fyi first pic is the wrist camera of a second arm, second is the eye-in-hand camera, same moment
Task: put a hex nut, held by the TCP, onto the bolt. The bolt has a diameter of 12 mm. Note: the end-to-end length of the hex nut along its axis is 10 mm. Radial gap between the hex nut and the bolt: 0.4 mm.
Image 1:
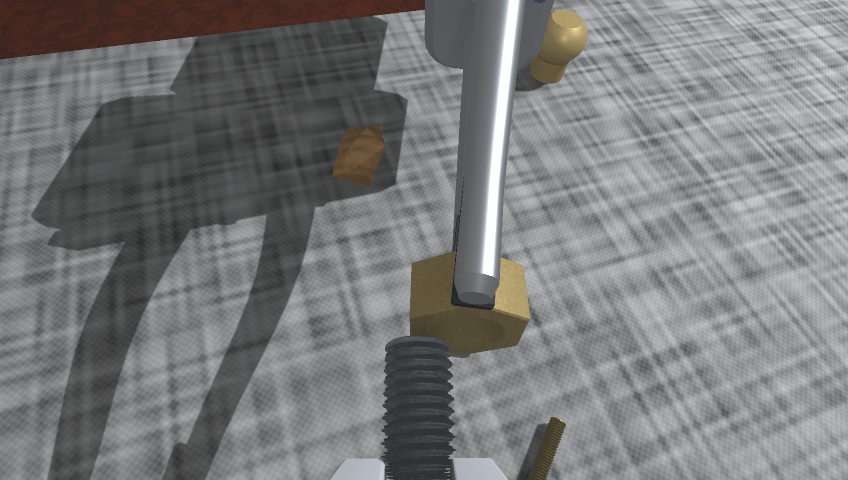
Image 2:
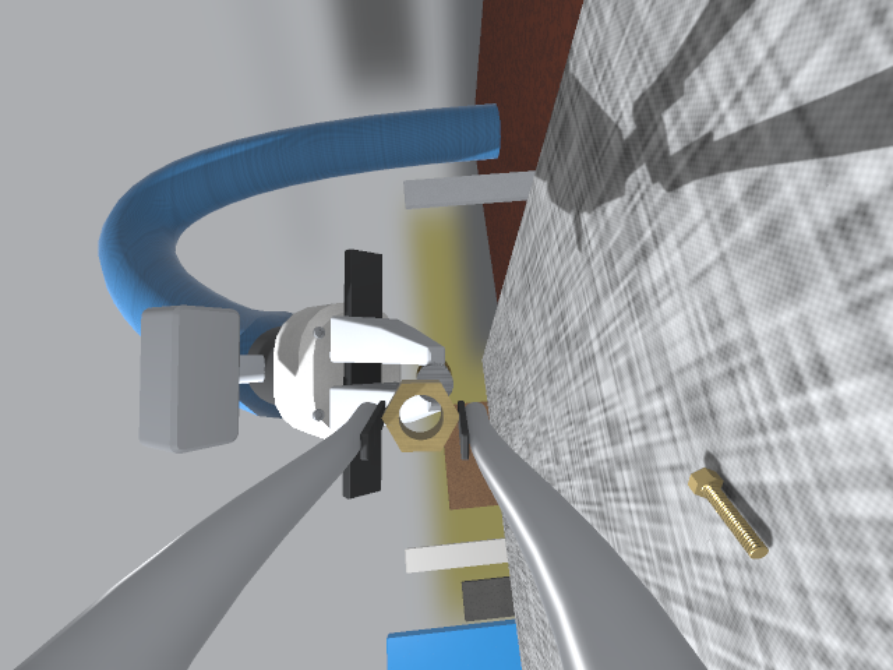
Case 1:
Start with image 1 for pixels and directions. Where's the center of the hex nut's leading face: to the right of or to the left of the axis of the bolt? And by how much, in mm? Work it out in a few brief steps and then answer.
Leading end at (466, 332), bolt at (418, 345)
Gap along the axis ≈ 0.8 mm
Pushed straight on, it lands at (467, 337)
Its miss has a component of 48.9 px right
Scale that way ≈ 5.81 px/mm
Offset = 48.9 / 5.81 = 8.4 mm
So: 8.4 mm right
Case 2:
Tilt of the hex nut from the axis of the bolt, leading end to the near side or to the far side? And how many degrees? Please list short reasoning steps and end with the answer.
Leading end at (466, 332)
10 mm back along its center line: (464, 280)
If it were straight, that would be at (463, 279)
The difference has a component of 1.4 px to the far side
At about 2.41 px/mm, that's 1.4 / 2.41 = 0.6 mm
Its back end leans asin(0.6 / 10) = 3° that way, so its leading end points to the near side
So: 3° to the near side
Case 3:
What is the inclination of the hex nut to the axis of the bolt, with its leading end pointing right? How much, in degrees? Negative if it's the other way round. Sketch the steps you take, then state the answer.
Leading end at (466, 332)
10 mm back along its center line: (464, 280)
If it were straight, that would be at (463, 279)
The difference has a component of 1.2 px right
At about 5.54 px/mm, that's 1.2 / 5.54 = 0.2 mm
Its back end leans asin(0.2 / 10) = 1° that way, so its leading end points left
So: -1
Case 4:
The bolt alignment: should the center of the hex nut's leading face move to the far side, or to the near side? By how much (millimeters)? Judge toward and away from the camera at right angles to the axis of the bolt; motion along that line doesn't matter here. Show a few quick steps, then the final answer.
Leading end at (466, 332), bolt at (418, 345)
Gap along the axis ≈ 0.8 mm
Pushed straight on, it lands at (467, 337)
Its miss has a component of 7.2 px to the near side
Scale that way ≈ 1.86 px/mm
Offset = 7.2 / 1.86 = 3.9 mm
So: 3.9 mm to the far side
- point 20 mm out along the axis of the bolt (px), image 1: (418, 247)
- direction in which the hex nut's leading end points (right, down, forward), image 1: [-0.02, 0.82, -0.57]
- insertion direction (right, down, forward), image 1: [0.00, 0.85, -0.52]
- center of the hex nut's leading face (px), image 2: (420, 411)
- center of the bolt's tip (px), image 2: (434, 384)
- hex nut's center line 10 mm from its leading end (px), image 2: (421, 417)
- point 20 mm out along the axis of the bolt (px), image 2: (435, 390)
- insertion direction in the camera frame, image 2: [-0.03, 0.02, 1.00]
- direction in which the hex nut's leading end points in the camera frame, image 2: [-0.09, 0.00, 1.00]
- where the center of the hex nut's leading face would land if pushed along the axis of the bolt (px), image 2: (420, 410)
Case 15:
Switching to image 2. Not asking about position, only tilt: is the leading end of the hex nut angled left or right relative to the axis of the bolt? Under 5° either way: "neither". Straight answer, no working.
neither
